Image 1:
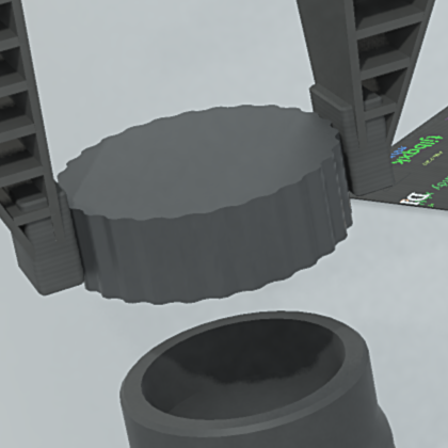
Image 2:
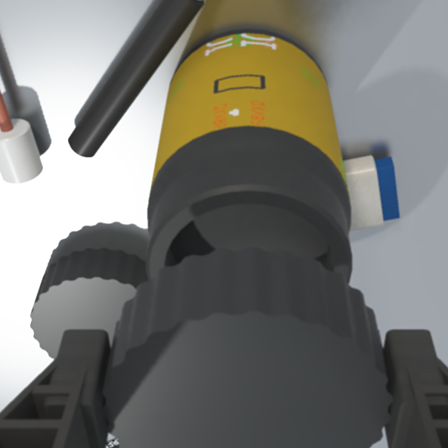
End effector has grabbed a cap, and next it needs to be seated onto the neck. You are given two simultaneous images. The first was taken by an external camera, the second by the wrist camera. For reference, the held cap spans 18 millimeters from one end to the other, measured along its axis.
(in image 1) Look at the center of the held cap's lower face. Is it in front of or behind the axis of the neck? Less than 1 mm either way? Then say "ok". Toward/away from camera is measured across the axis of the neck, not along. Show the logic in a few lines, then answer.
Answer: Image 1: leading end at [212, 239], neck at [243, 367]
Image 2: leading end at [247, 349], neck at [249, 273]
Let g be the gap along the axis, d the offset away from image 1's camera, and s the offset to the right in image 1
s ≈ -1.2 mm
In image 1 it looks 26.1 mm out along the axis: 0.89 g + 0.45 d = 26.1
In image 2 it looks 16.5 mm out along the axis: 0.66 g - 0.73 d + 0.2 s = 16.5
Solving: g = 28.1 mm, d = 2.5 mm
=> Behind
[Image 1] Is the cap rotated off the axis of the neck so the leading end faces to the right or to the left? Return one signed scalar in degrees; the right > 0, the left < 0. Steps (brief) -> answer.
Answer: Leading end at [212, 239]
10 mm back along its center line: [203, 193]
If it were straight, that would be at [203, 193]
The difference has a component of 0.0 px to the right
At about 5.03 px/mm, that's 0.0 / 5.03 = 0.0 mm
Its tail end leans asin(0.0 / 10) = 0° that way
=> 0
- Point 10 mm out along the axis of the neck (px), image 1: [234, 323]
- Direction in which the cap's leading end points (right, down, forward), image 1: [0.16, 0.94, 0.31]
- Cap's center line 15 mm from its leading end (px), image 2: [247, 404]
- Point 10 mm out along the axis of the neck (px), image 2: [249, 300]
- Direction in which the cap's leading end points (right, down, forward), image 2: [0.00, -0.64, 0.77]
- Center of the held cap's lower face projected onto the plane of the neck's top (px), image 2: [247, 265]
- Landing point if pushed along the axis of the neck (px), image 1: [236, 363]
